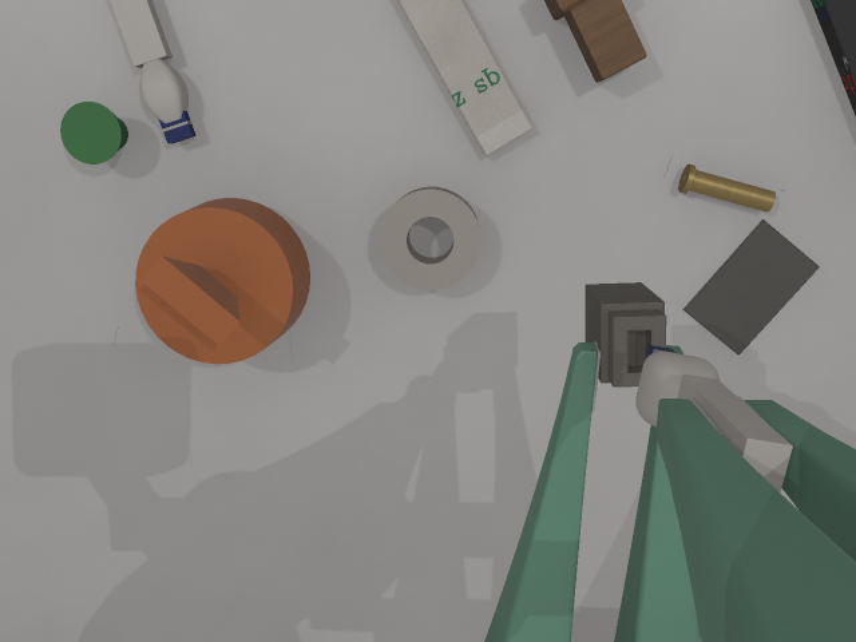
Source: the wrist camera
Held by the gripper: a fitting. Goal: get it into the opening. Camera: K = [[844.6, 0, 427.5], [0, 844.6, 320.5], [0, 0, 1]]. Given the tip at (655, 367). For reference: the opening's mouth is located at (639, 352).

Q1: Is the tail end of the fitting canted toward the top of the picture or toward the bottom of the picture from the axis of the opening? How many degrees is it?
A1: 0°

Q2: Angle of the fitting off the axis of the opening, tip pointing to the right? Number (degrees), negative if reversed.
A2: -1

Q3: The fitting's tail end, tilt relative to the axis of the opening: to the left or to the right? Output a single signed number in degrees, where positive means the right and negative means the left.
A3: +1

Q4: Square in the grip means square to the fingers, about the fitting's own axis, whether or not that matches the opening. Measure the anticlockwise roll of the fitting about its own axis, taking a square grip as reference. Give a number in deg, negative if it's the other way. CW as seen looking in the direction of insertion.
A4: -9

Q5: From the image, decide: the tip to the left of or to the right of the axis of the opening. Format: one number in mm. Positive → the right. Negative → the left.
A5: -0.2

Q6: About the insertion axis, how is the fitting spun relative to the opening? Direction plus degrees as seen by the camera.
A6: CW 12°

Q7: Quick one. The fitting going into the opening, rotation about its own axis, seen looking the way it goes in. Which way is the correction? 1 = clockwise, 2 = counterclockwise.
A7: 2
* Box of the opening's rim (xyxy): [628, 330, 651, 373]
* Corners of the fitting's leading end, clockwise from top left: (649, 345), (670, 348), (660, 389), (639, 385)
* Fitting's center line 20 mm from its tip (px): (680, 395)
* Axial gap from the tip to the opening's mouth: 16.6 mm
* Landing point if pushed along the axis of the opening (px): (639, 348)
